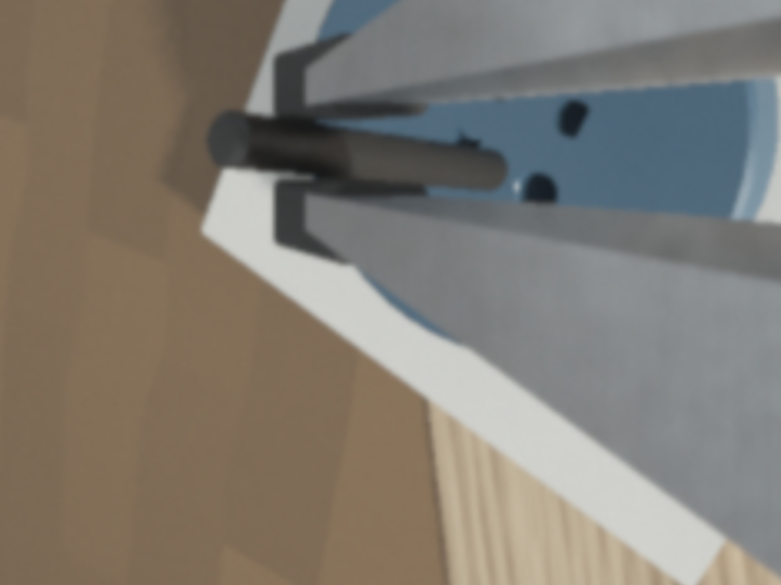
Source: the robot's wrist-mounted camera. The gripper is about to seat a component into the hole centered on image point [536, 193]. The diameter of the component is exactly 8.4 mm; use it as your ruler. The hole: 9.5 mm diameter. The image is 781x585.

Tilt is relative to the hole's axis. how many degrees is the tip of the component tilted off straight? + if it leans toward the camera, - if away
+3°
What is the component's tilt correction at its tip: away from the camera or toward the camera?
The tip needs 3° away from the camera.
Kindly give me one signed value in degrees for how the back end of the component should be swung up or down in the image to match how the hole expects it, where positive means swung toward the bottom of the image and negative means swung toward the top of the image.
+11°
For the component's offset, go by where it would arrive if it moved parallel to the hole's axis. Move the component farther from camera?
Yes
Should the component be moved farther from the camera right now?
Yes
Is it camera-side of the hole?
Yes.
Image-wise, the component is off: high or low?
High
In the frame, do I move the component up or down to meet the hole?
down
